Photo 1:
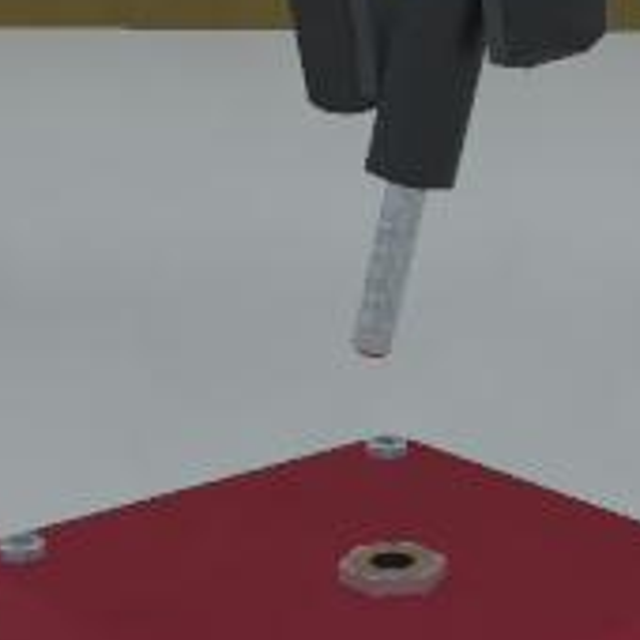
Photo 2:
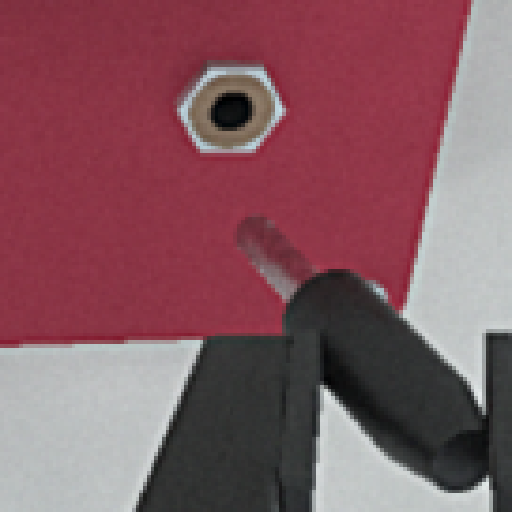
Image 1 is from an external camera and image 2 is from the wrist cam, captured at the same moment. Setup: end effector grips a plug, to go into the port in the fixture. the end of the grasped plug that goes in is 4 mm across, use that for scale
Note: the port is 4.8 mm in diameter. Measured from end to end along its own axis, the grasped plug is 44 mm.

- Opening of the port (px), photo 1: (392, 561)
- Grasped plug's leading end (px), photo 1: (370, 353)
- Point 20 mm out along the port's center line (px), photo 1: (390, 373)
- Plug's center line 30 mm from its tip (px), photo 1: (436, 54)
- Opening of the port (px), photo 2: (231, 111)
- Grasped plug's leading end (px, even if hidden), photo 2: (251, 231)
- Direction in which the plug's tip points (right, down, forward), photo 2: [-0.45, -0.51, 0.73]
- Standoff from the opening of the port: 21.5 mm
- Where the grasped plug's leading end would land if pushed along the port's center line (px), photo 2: (204, 113)
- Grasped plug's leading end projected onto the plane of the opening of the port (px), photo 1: (372, 554)

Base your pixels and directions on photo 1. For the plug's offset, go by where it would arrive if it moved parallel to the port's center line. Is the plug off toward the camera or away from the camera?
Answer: away from the camera

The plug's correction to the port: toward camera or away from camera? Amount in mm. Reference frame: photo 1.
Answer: Toward camera, 2.0 mm.
